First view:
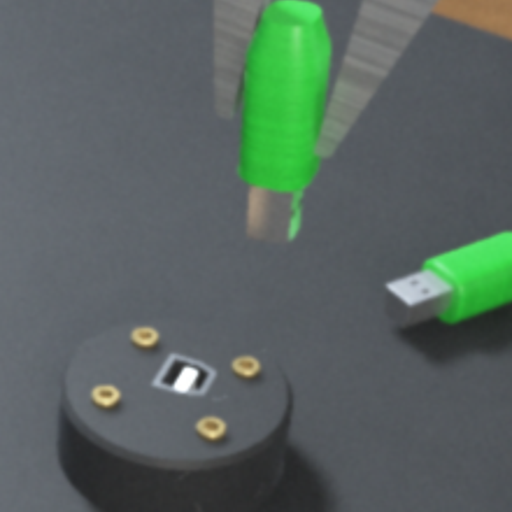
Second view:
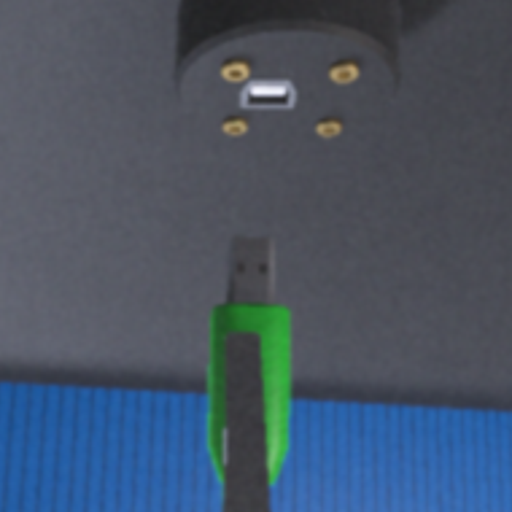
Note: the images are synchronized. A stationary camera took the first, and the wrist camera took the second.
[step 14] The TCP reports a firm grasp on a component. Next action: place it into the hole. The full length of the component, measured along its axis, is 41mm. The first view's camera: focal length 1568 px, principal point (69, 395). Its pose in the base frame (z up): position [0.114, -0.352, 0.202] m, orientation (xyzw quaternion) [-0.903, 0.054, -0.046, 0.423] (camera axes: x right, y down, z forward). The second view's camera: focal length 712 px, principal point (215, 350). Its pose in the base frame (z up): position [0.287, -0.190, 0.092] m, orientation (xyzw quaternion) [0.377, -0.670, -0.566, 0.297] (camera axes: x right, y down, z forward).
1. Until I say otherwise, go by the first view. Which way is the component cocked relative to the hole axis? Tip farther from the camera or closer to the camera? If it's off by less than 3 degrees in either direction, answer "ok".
ok

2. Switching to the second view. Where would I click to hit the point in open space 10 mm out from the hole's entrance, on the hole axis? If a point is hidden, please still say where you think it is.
(267, 141)

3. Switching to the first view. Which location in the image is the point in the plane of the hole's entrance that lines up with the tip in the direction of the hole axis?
(252, 385)

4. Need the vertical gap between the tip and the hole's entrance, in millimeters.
34.7

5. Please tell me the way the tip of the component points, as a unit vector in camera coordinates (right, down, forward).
[0.01, 0.78, 0.62]

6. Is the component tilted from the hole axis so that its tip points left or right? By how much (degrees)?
3 degrees right

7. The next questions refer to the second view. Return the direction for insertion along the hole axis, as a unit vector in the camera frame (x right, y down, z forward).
[0.03, -0.98, 0.18]

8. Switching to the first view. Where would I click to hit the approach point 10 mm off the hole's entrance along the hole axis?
(190, 334)

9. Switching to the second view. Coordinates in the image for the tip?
(251, 241)

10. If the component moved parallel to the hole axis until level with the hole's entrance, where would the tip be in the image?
(255, 58)

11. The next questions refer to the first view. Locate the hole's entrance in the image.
(186, 376)

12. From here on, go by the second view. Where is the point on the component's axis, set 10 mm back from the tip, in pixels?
(250, 298)

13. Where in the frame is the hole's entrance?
(268, 94)

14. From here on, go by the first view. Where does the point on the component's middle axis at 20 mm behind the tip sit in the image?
(282, 130)

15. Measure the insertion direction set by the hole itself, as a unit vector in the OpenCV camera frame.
[-0.04, 0.77, 0.64]

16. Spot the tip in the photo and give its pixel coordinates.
(274, 231)

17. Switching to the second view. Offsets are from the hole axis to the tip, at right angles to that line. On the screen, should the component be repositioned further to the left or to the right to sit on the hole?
It should be repositioned further to the right.

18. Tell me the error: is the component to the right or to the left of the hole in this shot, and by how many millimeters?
To the left, 2.6 millimeters
